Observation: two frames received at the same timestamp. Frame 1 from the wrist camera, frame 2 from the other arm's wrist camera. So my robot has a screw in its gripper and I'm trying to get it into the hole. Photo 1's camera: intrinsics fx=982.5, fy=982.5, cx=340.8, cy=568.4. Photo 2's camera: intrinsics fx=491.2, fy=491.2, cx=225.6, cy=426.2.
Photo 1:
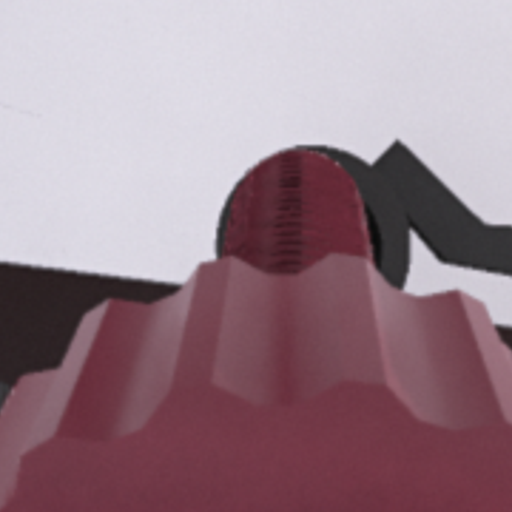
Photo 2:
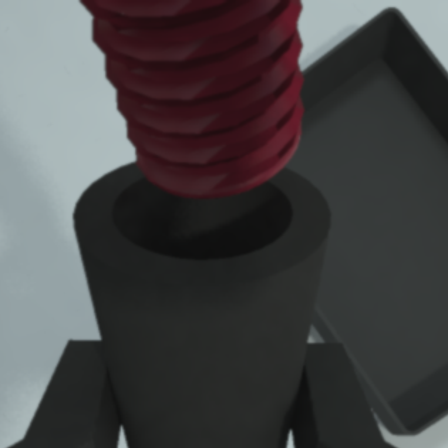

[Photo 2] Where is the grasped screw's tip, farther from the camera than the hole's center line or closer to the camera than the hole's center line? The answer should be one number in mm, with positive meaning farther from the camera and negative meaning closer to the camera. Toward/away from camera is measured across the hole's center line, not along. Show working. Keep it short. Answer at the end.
Tip at (218, 142), hole at (202, 208)
Gap along the axis ≈ 5.3 mm
Pushed straight in, it lands at (218, 187)
Its miss has a component of 20.8 px farther from the camera
Scale that way ≈ 4.08 px/mm
Offset = 20.8 / 4.08 = 5.1 mm
Answer: +5.1
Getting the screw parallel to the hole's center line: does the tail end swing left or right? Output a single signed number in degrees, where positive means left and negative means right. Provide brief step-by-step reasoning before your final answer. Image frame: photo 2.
Tip at (218, 142)
10 mm back along its center line: (202, 49)
If it were straight, that would be at (219, 36)
The difference has a component of 17.2 px left
At about 9.96 px/mm, that's 17.2 / 9.96 = 1.7 mm
Its tail end leans asin(1.7 / 10) = 10° that way, so its tip points right
Answer: -10
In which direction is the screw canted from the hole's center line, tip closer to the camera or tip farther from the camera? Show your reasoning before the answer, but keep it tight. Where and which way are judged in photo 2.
If it were straight, the screw would be seen about 68° from end-on
It's seen about 55° from end-on
Its tail end leans 68 - 55 = 13° closer to the camera, so its tip points farther from the camera
Answer: farther
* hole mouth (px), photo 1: (313, 251)
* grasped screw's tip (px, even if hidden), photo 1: (298, 216)
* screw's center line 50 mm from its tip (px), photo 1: (298, 357)
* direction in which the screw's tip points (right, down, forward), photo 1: [-0.04, -0.59, 0.81]
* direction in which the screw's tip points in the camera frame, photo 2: [0.15, 0.40, 0.90]
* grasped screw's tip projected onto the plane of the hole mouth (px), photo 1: (299, 216)
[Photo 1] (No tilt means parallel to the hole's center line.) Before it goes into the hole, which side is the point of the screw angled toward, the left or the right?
It's angled toward the left.
